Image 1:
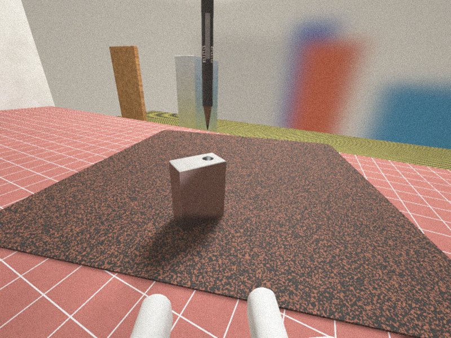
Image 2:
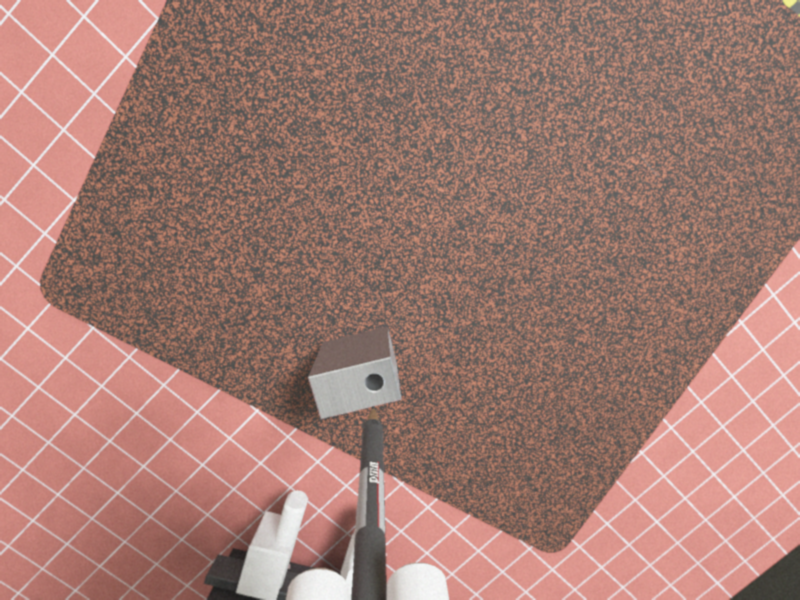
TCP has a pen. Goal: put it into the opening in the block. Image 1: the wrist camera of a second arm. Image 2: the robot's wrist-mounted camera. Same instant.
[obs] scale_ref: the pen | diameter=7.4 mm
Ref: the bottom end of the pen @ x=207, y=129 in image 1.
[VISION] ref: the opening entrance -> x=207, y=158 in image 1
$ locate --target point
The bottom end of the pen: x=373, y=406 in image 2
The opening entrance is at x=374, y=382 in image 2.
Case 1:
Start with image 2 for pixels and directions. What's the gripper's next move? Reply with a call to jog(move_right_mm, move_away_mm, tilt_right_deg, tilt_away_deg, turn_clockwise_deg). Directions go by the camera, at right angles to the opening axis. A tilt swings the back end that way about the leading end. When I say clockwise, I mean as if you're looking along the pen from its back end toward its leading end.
jog(0.5, -0.5, 0, 0, 0)
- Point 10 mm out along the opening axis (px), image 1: x=207, y=146
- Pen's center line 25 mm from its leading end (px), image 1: x=207, y=94
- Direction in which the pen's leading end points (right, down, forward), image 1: [-0.04, 0.91, 0.41]
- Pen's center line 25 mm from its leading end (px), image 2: x=372, y=439
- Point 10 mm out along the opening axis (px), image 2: x=374, y=391
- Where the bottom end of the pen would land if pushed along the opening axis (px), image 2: x=373, y=383
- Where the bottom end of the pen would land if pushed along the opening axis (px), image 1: x=207, y=158
